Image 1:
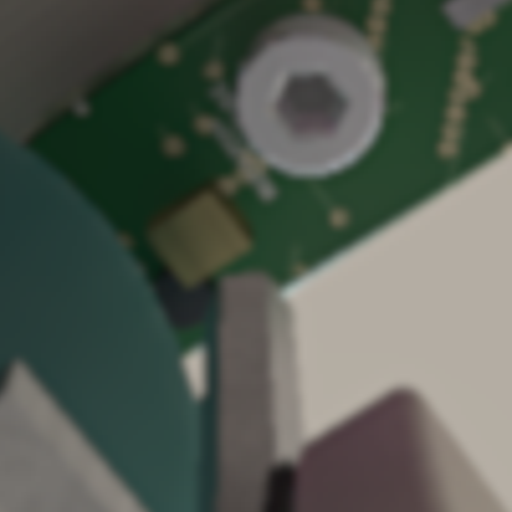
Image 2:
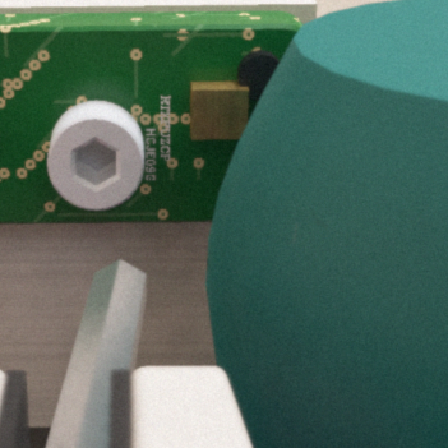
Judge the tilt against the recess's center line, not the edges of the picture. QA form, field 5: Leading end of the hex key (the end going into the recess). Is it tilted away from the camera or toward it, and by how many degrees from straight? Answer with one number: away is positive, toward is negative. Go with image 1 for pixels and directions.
2°

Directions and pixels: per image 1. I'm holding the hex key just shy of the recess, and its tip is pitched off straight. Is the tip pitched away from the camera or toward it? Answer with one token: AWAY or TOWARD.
AWAY

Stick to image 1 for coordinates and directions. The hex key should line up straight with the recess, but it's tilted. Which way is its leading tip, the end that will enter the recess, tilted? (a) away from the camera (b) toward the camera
a

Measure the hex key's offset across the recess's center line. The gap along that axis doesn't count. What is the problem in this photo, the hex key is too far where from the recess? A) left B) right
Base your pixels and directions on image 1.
A

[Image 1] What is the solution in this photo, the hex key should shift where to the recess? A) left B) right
B

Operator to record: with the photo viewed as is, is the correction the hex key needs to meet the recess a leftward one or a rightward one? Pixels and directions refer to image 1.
Rightward

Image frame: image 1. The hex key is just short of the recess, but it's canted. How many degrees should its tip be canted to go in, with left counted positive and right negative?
-4°

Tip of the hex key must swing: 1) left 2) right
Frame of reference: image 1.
2

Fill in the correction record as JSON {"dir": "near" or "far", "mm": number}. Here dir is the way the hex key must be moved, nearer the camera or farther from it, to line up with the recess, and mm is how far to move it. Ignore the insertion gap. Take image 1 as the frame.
{"dir": "near", "mm": 3.6}
